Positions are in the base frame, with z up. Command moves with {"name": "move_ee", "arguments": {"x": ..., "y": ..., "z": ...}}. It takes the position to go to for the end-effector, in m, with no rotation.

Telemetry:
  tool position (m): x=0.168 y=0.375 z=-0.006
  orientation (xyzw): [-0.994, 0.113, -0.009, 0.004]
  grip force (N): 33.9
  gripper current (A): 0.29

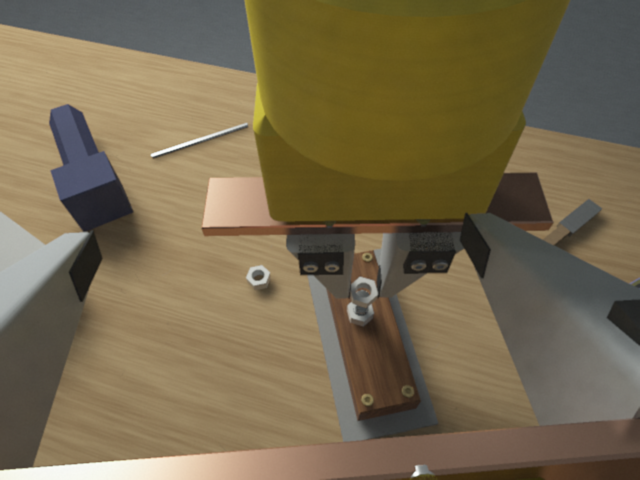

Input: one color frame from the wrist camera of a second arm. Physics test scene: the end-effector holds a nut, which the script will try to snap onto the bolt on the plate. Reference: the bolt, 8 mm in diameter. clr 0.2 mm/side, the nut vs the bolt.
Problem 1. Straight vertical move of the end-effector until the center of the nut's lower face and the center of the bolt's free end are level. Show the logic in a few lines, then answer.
Now at x=0.168 y=0.375 z=-0.006
Move by x=0.000 y=0.000 z=-0.002
x: 0.168 + 0.000 = 0.168
y: 0.375 + 0.000 = 0.375
z: -0.006 - 0.002 = -0.008
Final answer: {"name": "move_ee", "arguments": {"x": 0.168, "y": 0.375, "z": -0.008}}
